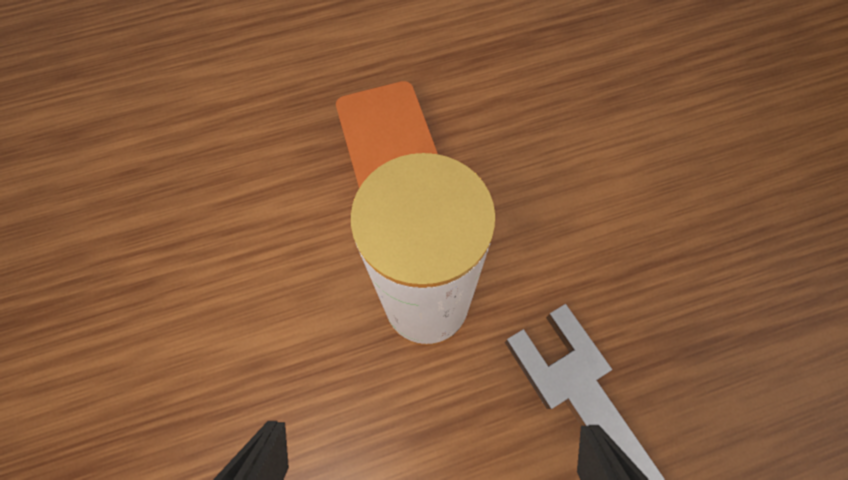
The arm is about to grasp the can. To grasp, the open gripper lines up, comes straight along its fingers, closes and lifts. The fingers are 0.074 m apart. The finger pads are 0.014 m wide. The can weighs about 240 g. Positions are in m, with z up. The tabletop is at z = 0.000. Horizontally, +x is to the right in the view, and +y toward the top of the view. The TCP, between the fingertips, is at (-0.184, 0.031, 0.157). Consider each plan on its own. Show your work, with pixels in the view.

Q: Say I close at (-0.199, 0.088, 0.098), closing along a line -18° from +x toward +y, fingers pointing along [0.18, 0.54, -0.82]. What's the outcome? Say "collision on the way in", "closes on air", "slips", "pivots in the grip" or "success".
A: Open fingertips: (318, 266) and (481, 318)
Their height above the table: 0.098 m
Way in: clear.
The fingers overlap it by 0.017 m from their tips.
They meet a corner or a slope.
That's too steep for friction to hold.
Answer: slips

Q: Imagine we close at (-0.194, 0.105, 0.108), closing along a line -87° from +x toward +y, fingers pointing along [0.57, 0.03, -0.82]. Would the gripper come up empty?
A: Open fingertips: (404, 170) and (410, 335)
Their height above the table: 0.108 m
Way in: clear.
The fingers overlap it by 0.032 m from their tips.
Width at the pads: 0.052 m
Once gripped, the pads press on it about 5° from head-on.
Weight: about 240 g
Center of mass: (425, 271)
The pads can hold that.
Answer: No.
